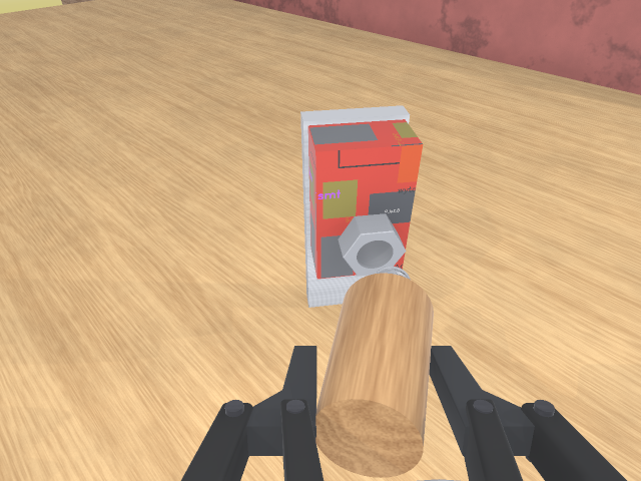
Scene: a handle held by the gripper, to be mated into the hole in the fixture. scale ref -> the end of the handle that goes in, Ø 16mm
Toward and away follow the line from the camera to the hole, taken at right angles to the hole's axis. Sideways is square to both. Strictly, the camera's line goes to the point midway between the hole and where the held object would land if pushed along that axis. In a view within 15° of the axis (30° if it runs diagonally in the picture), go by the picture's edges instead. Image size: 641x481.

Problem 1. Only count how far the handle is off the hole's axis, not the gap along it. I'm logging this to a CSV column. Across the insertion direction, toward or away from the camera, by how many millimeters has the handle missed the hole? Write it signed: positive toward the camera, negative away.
6
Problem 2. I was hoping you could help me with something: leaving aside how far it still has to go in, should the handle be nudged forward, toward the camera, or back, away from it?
back
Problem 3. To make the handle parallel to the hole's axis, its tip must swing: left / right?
left
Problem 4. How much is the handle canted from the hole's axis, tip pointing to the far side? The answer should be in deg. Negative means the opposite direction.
19.7
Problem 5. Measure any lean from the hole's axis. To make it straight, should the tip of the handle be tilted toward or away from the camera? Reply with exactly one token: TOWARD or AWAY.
TOWARD
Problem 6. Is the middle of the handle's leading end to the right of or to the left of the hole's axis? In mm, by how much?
3 mm right
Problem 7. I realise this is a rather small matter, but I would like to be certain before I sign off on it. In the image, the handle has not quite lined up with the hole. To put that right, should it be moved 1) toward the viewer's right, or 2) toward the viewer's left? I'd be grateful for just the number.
2
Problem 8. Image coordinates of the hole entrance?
(375, 254)
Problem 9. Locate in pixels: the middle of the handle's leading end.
(391, 281)
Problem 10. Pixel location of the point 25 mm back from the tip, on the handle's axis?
(386, 318)
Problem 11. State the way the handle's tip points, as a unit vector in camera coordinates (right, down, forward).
[0.23, -0.44, 0.87]
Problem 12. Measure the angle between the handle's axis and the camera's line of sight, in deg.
32.1
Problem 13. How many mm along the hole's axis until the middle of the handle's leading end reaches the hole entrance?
25 mm
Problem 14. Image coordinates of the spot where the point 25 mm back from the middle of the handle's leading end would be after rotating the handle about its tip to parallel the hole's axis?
(410, 329)
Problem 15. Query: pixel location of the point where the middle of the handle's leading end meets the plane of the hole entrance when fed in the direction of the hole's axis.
(376, 243)
